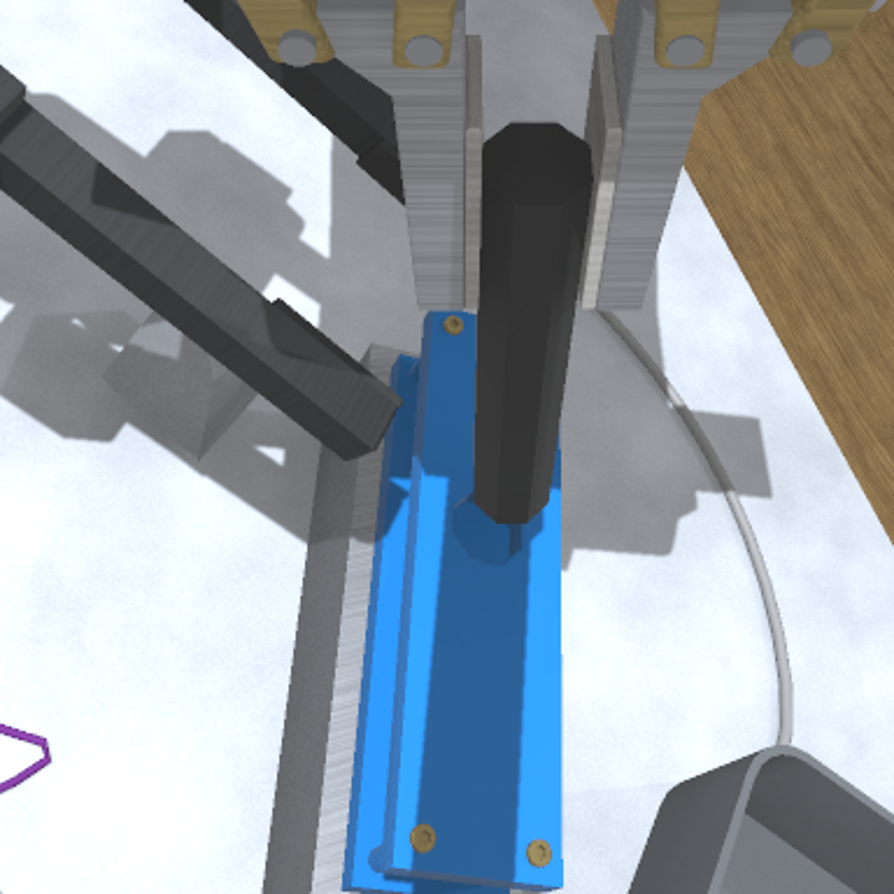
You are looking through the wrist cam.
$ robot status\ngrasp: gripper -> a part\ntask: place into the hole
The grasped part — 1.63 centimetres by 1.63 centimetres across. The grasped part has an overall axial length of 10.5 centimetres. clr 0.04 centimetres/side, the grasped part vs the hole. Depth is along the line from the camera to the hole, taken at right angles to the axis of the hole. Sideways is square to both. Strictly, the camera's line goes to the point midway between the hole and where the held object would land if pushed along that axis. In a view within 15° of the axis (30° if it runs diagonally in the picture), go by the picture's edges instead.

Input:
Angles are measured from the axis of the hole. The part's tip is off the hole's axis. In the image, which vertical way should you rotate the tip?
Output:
Up

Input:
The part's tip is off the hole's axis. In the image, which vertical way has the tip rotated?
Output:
Down

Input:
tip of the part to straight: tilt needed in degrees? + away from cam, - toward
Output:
-13.0°

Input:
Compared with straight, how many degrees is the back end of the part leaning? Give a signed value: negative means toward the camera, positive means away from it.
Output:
-13.0°

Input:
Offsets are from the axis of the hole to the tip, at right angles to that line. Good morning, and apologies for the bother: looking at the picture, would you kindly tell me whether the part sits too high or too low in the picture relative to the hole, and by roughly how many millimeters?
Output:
Too high, by 2.4 mm

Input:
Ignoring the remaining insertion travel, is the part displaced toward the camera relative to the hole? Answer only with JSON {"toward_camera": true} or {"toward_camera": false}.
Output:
{"toward_camera": true}

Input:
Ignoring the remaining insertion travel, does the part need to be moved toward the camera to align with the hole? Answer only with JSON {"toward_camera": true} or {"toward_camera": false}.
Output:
{"toward_camera": false}

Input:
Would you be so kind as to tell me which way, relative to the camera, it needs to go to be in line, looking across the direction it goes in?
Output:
Away from the camera
